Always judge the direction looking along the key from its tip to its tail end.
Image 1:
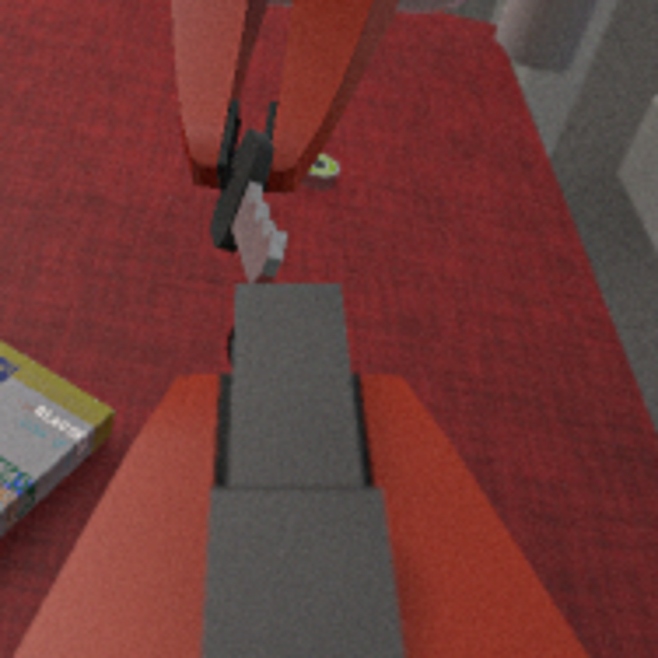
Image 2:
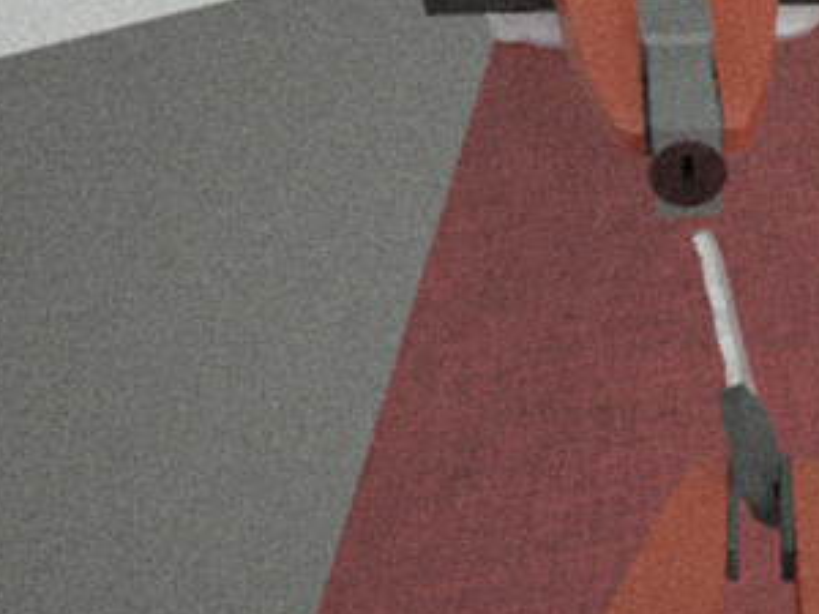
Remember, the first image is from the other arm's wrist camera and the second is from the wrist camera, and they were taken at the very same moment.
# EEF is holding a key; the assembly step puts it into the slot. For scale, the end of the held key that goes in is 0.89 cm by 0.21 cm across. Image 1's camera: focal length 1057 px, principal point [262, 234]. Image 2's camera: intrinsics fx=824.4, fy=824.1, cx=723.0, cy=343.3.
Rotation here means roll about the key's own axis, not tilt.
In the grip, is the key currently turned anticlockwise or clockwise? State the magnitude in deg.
clockwise, 19°
